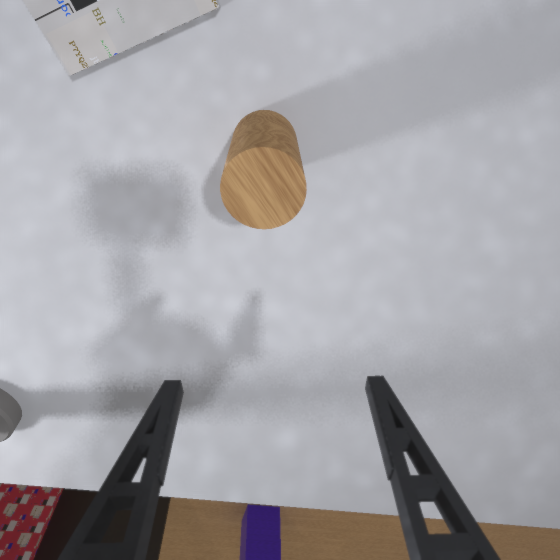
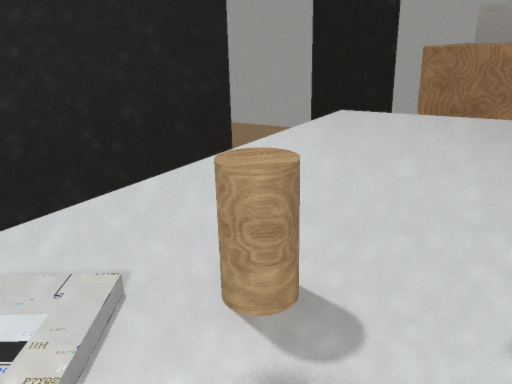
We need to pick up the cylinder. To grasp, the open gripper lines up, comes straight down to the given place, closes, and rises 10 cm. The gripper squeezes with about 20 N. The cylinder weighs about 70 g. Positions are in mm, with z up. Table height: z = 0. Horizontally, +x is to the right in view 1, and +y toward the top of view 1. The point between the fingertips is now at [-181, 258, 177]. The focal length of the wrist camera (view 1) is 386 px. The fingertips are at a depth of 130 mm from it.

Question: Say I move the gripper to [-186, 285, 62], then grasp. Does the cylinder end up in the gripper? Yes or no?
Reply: Yes

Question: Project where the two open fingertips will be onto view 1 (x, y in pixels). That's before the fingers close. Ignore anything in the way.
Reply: [204, 181] and [320, 179]

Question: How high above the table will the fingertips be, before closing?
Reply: 62 mm

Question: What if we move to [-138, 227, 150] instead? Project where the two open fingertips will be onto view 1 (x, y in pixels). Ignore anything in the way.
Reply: [302, 381] and [442, 378]

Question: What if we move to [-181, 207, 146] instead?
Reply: [209, 404] and [339, 401]
